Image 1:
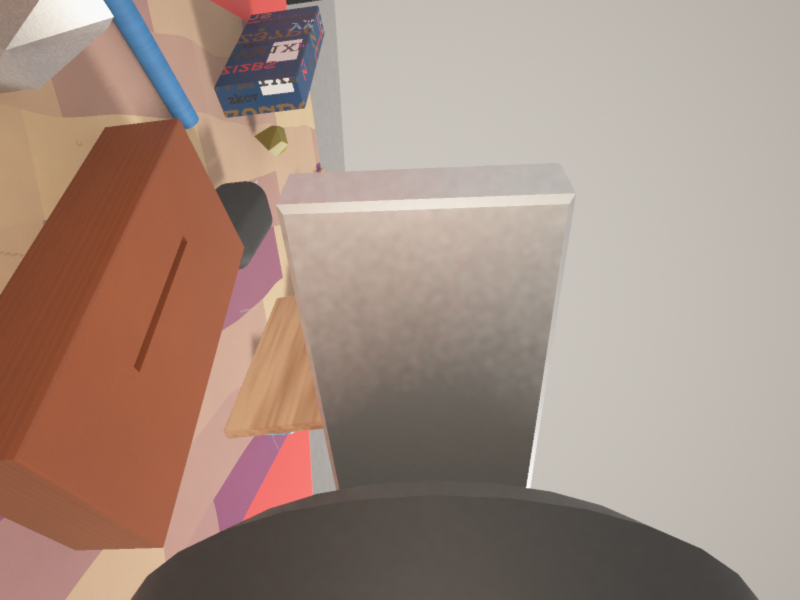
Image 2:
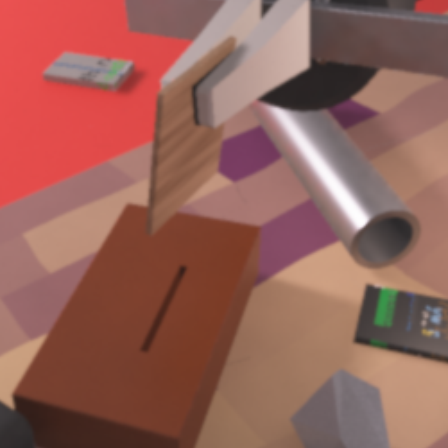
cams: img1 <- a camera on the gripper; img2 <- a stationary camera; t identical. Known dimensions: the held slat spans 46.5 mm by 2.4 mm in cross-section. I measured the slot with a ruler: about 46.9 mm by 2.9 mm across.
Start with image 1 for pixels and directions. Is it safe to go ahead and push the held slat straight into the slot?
No. Tilt the held slat's back end 4° down in the image and 5° away from the camera, pivoting on its leading end. Turn it 14° counterclockwise, as seen from its back end. Move the held slat 17.8 mm up in the image and 14.3 mm away from the camera. Then guide it straight in.
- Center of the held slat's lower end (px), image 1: [255, 359]
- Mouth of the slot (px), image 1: [163, 297]
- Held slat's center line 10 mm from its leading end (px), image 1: [293, 353]
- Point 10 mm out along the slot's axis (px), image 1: [197, 294]
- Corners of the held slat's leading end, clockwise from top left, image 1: [276, 298], [279, 304], [227, 438], [222, 431]
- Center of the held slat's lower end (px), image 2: [183, 201]
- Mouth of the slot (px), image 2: [164, 306]
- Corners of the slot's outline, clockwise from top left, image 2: [180, 265], [187, 266], [147, 352], [139, 350]
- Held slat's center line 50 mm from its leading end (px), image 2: [197, 78]
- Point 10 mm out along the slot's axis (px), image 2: [164, 285]
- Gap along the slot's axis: 30.9 mm
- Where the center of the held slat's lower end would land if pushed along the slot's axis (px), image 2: [183, 267]
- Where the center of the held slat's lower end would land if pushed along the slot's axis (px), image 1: [137, 367]
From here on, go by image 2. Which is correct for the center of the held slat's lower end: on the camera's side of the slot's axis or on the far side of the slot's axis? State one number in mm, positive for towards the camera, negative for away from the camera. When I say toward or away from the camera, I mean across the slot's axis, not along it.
-21.6
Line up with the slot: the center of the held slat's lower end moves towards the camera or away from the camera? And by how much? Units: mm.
Towards, 21.6 mm
